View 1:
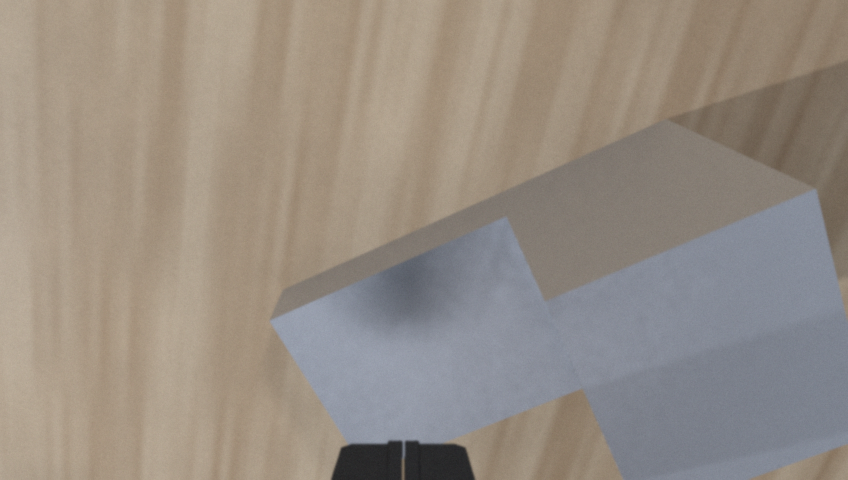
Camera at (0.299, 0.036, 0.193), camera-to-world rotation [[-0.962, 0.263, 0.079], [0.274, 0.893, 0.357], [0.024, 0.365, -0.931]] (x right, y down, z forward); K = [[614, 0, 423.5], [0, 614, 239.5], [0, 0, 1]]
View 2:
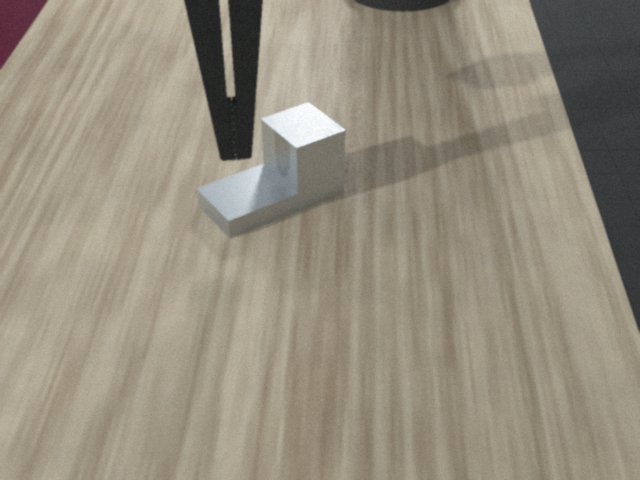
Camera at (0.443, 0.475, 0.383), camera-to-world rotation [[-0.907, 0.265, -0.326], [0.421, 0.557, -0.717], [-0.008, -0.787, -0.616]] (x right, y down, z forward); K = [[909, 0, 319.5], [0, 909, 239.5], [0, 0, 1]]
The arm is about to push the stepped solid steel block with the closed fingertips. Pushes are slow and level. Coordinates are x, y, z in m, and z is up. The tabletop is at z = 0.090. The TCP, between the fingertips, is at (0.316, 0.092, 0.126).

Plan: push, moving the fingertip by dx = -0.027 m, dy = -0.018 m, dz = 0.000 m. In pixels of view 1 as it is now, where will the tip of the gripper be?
(570, 298)

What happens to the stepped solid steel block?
It slides, and turns clockwise by about 20° (seen from above).
